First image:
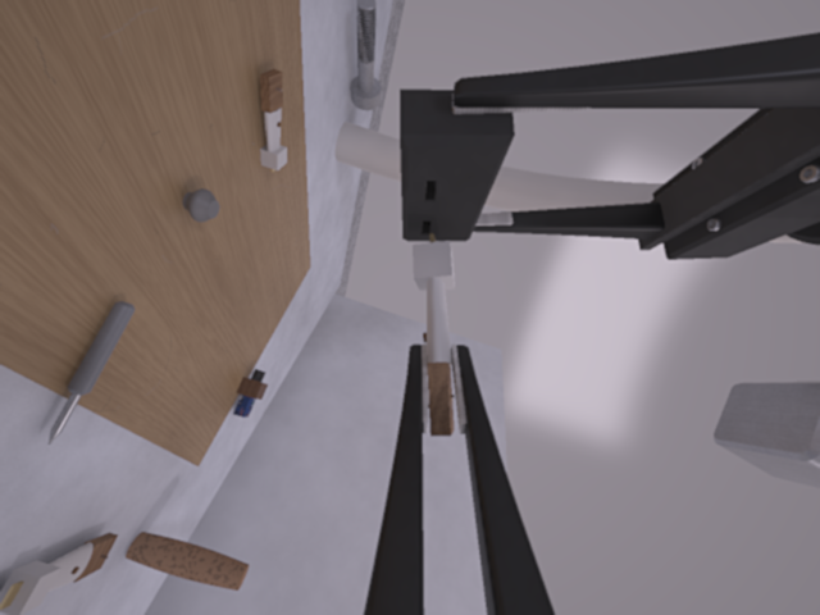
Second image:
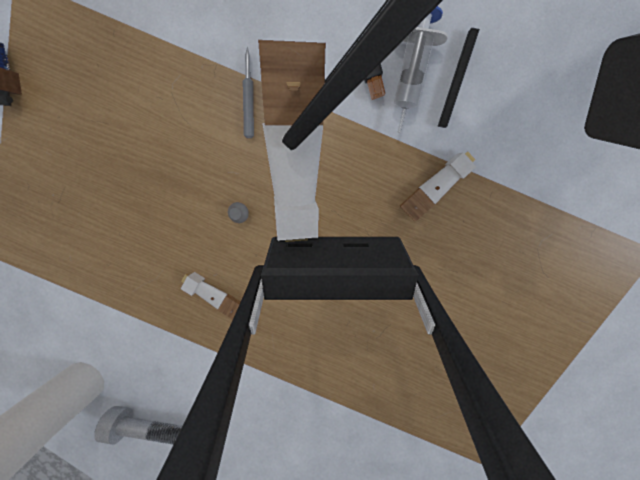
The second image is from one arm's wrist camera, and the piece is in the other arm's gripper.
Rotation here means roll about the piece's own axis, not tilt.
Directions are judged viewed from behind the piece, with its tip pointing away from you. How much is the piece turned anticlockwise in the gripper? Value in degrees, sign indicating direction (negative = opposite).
9
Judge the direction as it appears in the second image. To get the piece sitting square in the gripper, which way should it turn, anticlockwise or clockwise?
Clockwise
